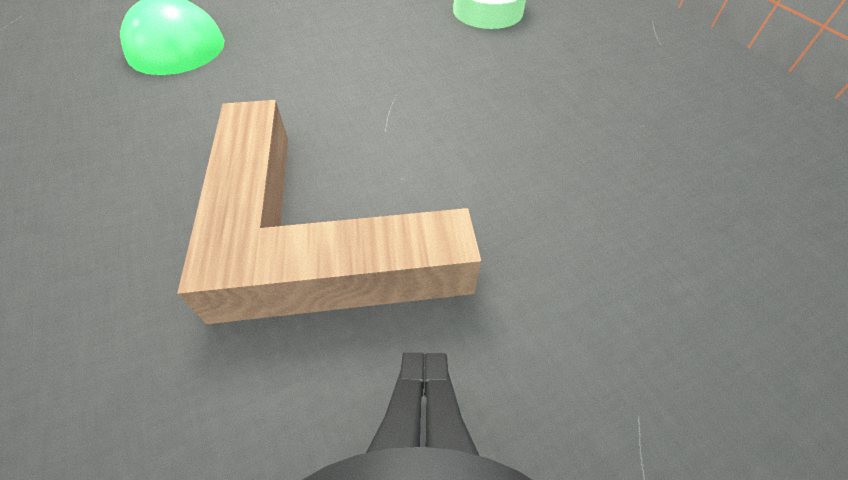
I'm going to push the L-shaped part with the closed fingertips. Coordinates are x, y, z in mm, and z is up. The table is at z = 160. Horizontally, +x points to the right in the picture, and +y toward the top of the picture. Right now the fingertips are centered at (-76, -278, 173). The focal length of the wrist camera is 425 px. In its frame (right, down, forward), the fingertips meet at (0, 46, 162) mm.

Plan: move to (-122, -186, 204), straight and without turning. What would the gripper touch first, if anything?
The L-shaped part

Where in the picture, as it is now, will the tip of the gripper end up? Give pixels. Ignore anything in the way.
(322, 136)

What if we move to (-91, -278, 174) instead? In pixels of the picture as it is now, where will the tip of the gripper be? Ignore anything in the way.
(384, 360)
